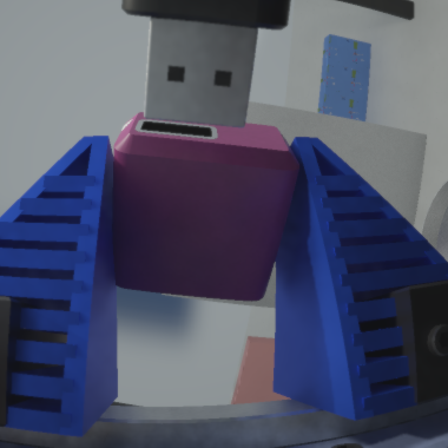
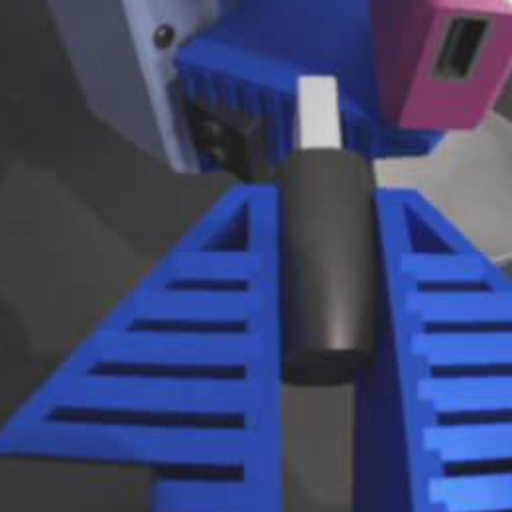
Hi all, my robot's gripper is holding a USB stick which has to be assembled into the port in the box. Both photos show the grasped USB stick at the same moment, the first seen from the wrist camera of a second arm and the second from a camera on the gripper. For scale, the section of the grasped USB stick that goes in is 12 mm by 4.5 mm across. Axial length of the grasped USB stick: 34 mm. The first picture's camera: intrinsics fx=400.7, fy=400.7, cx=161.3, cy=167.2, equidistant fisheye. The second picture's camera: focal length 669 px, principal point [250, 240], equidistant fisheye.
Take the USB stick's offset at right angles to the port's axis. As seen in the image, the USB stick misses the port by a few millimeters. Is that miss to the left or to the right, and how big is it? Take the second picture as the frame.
To the left, 20.1 mm
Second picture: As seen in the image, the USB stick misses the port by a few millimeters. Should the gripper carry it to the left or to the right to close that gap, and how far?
To the right, 20.1 mm
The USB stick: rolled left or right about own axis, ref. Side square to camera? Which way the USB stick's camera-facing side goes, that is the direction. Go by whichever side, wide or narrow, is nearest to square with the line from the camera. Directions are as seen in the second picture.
Right
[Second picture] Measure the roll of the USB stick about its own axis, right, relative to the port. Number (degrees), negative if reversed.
-2
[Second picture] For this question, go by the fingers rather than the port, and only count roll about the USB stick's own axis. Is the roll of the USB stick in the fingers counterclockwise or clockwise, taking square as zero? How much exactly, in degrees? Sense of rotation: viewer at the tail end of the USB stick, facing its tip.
Counterclockwise, 1°
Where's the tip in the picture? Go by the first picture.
[194, 118]
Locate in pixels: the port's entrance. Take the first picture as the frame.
[176, 128]
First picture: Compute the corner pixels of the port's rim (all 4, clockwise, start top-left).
[143, 121], [211, 128], [212, 137], [140, 130]
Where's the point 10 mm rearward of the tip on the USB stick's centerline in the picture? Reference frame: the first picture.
[202, 36]
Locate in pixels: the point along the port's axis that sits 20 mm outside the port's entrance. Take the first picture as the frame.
[187, 15]
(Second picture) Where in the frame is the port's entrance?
[459, 49]
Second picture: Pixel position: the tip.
[313, 105]
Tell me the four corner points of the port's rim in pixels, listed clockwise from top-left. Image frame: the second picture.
[453, 16], [489, 20], [464, 78], [431, 76]
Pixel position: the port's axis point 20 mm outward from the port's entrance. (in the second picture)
[483, 176]
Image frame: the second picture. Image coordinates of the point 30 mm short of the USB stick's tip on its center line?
[323, 334]
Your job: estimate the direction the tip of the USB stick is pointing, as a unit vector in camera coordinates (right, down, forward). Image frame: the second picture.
[0.01, -0.91, 0.42]
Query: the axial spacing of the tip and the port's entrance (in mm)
8.8 mm
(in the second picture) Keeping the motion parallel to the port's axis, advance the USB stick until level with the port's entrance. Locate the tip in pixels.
[310, 52]
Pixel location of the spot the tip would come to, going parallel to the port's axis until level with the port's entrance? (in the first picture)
[187, 182]
